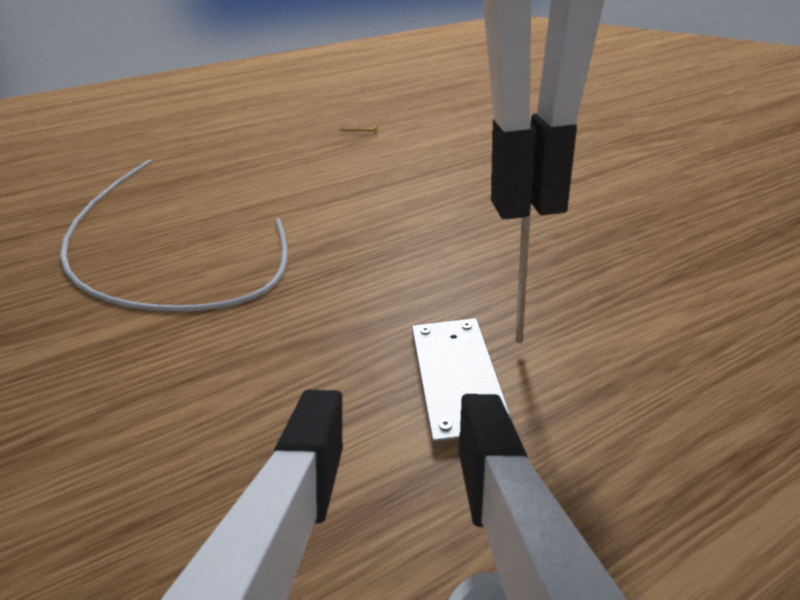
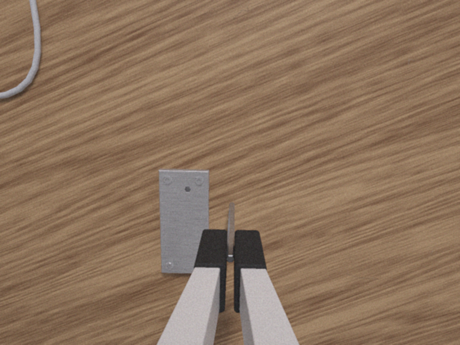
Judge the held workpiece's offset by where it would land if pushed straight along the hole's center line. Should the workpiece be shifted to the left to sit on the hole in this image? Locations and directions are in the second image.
Yes
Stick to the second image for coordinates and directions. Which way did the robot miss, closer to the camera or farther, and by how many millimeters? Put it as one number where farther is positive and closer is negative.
+2 mm
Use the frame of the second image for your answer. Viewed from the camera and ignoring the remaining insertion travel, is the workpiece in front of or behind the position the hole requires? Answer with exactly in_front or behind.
behind
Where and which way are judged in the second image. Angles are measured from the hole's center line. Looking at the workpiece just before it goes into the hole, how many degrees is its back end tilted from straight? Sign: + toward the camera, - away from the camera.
+2°
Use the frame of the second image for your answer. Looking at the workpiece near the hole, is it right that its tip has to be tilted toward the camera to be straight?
Yes
